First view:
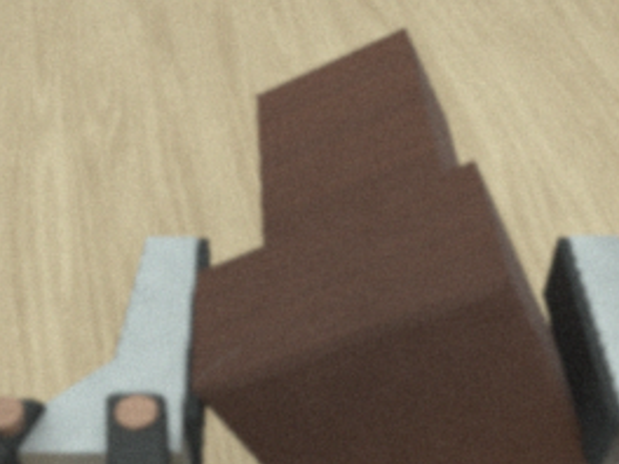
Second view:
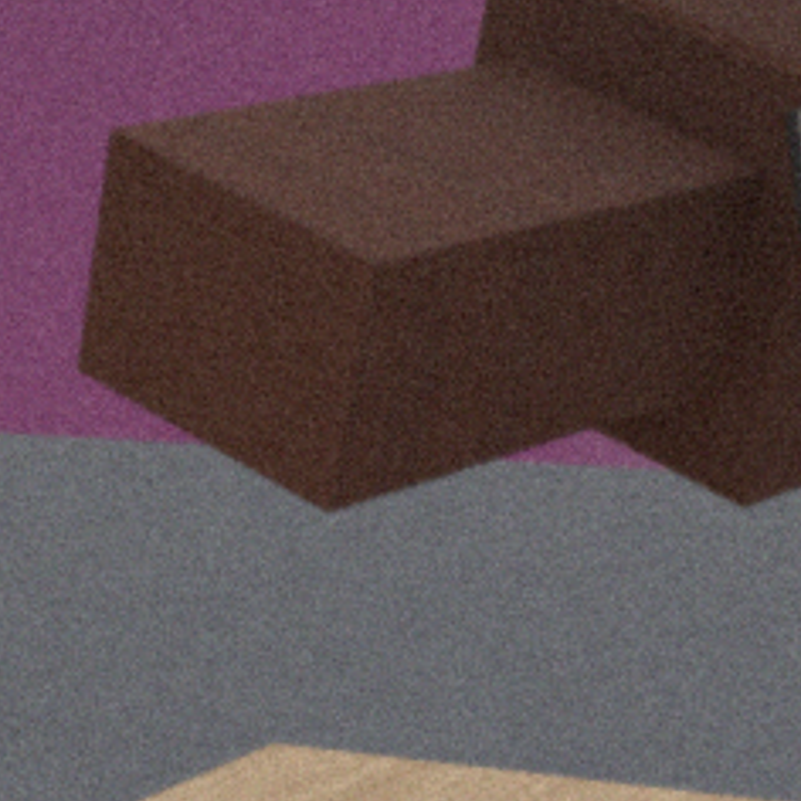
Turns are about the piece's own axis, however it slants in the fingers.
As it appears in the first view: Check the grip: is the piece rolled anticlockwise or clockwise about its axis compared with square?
Anticlockwise
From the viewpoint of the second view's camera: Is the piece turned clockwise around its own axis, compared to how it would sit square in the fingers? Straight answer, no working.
Yes
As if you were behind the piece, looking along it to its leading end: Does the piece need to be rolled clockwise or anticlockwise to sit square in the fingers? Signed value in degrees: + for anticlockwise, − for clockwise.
-27
